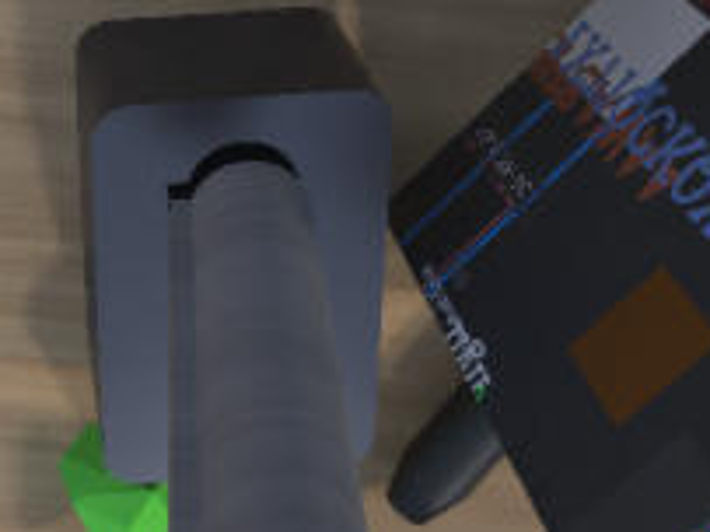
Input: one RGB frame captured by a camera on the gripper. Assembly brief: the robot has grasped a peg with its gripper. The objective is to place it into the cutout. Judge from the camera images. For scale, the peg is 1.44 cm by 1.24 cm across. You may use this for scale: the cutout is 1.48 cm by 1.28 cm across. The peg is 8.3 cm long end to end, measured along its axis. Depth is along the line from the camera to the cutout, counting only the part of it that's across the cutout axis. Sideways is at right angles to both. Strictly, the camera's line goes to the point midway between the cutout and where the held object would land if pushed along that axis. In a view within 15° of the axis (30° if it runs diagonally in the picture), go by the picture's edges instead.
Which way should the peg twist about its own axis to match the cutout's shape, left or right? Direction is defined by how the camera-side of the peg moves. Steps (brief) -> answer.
Across its leading end, its midline runs from (179, 212) to (323, 219)
Matched to the cutout, that would run from (178, 216) to (323, 215)
So it's rolled about 3° right
Final answer: Left

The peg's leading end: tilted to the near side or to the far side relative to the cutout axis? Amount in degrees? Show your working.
Leading end at (250, 216)
30 mm back along its center line: (268, 397)
If it were straight, that would be at (316, 399)
The difference has a component of 14.4 px to the near side
At about 9.67 px/mm, that's 14.4 / 9.67 = 1.5 mm
Its back end leans asin(1.5 / 30) = 3° that way, so its leading end points to the far side
Final answer: Far side, 3°

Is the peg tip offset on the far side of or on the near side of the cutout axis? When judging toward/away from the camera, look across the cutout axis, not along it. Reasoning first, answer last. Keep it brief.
Leading end at (250, 216), cutout at (242, 192)
Gap along the axis ≈ 13.6 mm
Pushed straight in, it lands at (228, 153)
Its miss has a component of 42.1 px to the near side
Scale that way ≈ 7.89 px/mm
Offset = 42.1 / 7.89 = 5.3 mm
Final answer: Near side

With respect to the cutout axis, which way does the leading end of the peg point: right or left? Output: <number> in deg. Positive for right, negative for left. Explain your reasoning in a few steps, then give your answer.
Leading end at (250, 216)
30 mm back along its center line: (268, 397)
If it were straight, that would be at (316, 399)
The difference has a component of 45.4 px left
At about 12.17 px/mm, that's 45.4 / 12.17 = 3.7 mm
Its back end leans asin(3.7 / 30) = 7° that way, so its leading end points right
Final answer: 7

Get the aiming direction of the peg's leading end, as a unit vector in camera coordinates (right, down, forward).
[0.09, -0.44, 0.89]
